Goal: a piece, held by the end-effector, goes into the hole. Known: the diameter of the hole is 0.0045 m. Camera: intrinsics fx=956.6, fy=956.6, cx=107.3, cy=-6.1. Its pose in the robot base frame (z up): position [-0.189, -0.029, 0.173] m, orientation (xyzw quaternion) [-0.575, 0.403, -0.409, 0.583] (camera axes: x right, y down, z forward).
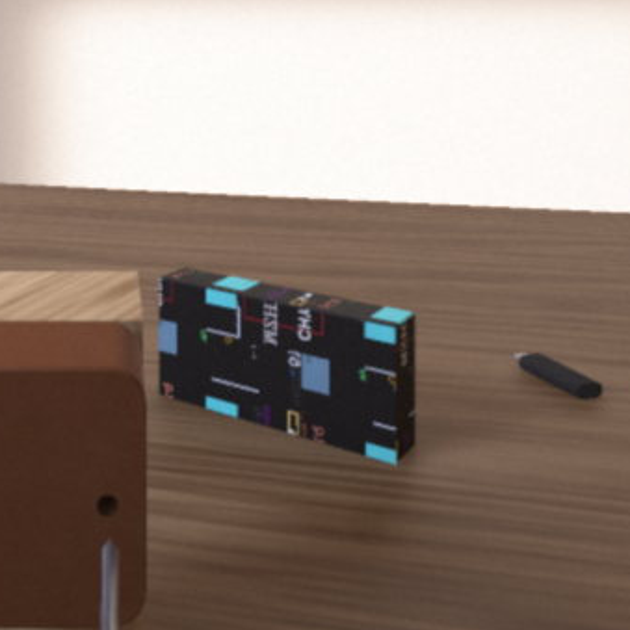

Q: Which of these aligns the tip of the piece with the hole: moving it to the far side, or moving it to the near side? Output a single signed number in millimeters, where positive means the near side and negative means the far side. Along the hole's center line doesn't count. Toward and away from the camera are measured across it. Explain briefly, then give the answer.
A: Tip at [110, 538], hole at [107, 505]
Gap along the axis ≈ 1.1 mm
Pushed straight in, it lands at [110, 535]
Its miss has a component of 29.6 px to the far side
Scale that way ≈ 4.9 px/mm
Offset = 29.6 / 4.9 = 6.0 mm
So: 6.0
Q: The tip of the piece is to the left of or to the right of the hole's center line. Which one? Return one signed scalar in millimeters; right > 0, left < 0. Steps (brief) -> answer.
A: Tip at [110, 538], hole at [107, 505]
Gap along the axis ≈ 1.1 mm
Pushed straight in, it lands at [110, 535]
Its miss has a component of 2.8 px right
Scale that way ≈ 4.86 px/mm
Offset = 2.8 / 4.86 = 0.6 mm
So: 0.6
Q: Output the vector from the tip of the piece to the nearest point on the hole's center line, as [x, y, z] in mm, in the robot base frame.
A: [-0.2, 0.6, 6.0]
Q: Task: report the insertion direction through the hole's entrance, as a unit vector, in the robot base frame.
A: [0.94, 0.34, 0.00]
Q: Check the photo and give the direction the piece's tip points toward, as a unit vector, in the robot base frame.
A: [0.94, 0.34, 0.00]
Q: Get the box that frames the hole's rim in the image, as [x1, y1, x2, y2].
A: [96, 495, 118, 516]
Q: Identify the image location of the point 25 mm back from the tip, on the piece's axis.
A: [109, 615]
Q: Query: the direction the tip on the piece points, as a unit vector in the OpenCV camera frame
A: [0.01, 0.02, 1.00]
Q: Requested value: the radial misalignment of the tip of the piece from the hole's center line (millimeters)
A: 6.1 mm
